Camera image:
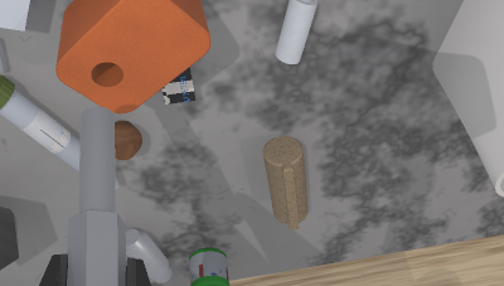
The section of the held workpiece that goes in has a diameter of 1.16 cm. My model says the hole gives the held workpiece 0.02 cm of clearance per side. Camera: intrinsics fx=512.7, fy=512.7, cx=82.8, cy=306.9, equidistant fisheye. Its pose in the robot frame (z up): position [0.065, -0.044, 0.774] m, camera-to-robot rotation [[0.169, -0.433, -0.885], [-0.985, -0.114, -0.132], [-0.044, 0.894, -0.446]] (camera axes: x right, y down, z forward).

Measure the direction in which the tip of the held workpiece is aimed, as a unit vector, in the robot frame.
[0.19, 0.06, -0.98]

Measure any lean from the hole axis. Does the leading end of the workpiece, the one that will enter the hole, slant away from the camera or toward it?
toward

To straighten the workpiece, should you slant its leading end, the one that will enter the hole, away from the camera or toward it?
away

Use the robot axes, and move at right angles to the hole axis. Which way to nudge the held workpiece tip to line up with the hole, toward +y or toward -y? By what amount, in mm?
3 mm -y

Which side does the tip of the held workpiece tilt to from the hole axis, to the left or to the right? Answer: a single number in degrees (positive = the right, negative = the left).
-1

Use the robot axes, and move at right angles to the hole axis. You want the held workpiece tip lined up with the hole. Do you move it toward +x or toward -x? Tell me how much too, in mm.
2 mm +x

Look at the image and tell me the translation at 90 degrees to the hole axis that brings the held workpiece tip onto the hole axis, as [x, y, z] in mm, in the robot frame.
[2.2, -2.6, 0.0]

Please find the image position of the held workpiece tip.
(97, 116)

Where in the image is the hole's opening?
(107, 74)

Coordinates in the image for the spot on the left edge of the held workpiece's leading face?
(80, 116)

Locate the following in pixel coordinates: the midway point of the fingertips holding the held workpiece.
(97, 263)

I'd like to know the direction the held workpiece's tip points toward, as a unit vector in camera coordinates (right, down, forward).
[0.02, -0.96, 0.26]

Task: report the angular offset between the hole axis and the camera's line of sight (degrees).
37

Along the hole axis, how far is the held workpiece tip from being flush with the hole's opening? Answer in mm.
22 mm

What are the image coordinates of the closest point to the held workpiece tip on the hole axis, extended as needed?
(106, 113)

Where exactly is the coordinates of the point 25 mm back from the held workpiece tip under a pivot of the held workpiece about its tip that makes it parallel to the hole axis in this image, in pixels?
(95, 169)

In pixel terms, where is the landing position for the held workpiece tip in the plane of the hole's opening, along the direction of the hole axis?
(99, 78)
